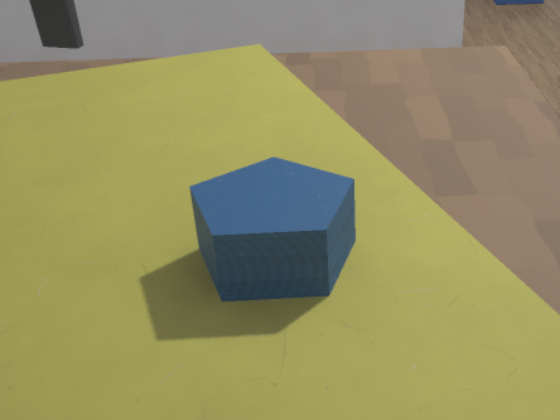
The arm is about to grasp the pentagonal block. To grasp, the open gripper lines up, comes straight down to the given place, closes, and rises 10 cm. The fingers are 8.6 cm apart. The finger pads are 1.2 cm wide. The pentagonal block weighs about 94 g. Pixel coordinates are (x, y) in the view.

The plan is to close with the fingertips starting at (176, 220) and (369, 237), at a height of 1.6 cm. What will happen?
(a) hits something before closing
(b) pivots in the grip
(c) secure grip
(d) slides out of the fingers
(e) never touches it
c
